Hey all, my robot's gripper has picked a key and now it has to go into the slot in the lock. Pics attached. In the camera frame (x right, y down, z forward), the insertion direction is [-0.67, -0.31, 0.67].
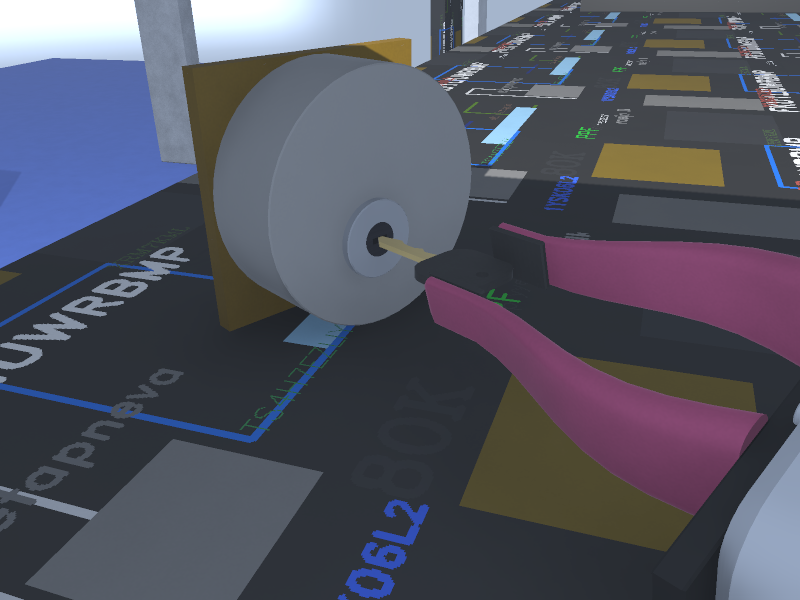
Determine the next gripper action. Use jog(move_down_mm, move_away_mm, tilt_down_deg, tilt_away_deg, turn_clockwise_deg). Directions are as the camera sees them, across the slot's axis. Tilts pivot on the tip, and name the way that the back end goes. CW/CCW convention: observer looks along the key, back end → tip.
jog(0.0, 0.0, 0, 0, 0)

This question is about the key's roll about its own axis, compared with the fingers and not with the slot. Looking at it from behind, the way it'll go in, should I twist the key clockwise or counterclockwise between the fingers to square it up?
counterclockwise
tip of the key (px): (380, 239)
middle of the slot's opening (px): (379, 239)
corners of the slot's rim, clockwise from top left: (372, 238), (386, 234), (387, 239), (372, 244)
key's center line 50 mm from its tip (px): (493, 283)
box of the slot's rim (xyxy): [372, 234, 387, 244]
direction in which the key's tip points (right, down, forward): [-0.67, -0.31, 0.67]
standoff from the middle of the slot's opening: 0 mm
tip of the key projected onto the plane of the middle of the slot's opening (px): (379, 239)
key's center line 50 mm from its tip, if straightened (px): (492, 283)
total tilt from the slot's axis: 0 degrees
